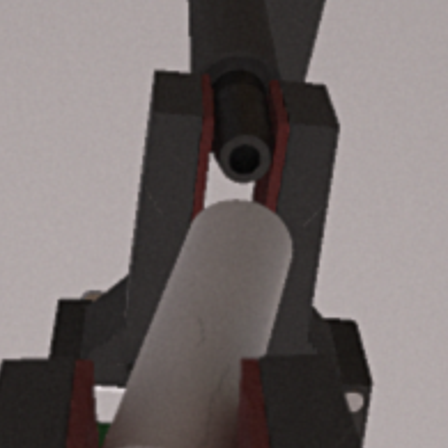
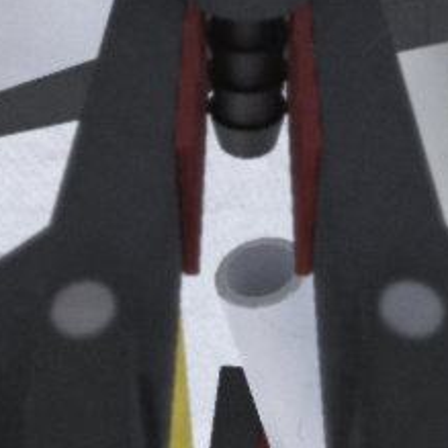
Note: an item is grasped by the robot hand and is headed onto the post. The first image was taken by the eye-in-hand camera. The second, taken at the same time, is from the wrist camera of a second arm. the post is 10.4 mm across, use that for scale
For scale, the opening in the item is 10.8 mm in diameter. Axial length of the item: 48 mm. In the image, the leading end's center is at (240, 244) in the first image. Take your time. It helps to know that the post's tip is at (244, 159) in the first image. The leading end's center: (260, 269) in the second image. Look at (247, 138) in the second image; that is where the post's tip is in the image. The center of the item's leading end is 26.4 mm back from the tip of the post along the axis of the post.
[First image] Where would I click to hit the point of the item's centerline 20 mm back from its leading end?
(210, 334)
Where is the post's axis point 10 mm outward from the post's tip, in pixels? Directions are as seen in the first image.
(248, 189)
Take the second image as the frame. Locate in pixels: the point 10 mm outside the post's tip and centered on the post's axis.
(247, 191)
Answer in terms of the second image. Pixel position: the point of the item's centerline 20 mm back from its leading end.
(287, 357)
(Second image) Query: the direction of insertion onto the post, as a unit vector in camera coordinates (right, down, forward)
[0.00, -0.80, -0.60]
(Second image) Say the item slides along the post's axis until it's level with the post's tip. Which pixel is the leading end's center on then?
(262, 139)
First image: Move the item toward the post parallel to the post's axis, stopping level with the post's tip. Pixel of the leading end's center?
(231, 160)
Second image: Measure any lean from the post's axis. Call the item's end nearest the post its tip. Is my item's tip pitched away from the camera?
Yes.
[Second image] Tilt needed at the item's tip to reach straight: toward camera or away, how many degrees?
Toward, 6°
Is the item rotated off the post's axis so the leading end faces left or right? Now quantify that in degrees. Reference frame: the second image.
13° left
